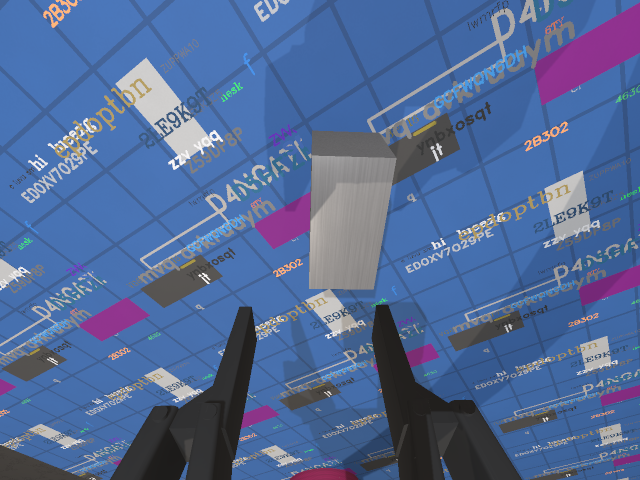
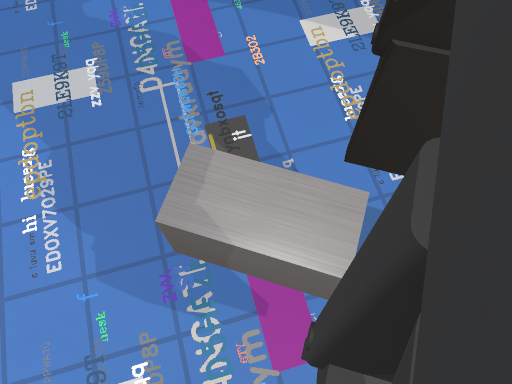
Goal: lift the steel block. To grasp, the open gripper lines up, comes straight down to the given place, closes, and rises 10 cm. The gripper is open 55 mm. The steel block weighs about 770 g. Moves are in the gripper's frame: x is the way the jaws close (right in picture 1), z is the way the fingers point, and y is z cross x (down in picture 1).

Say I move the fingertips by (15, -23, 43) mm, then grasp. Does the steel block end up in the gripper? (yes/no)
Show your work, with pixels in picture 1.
Open fingertips: (289, 232) and (391, 231)
Their height above the table: 21 mm
Way in: clear.
The fingers overlap it by 18 mm from their tips.
Width at the pads: 35 mm
Once gripped, the pads press on it head-on.
Weight: about 770 g
Center of mass: (343, 211), 12 mm horizontally from the middle of where it's gripped
The pads can hold that.
Answer: yes
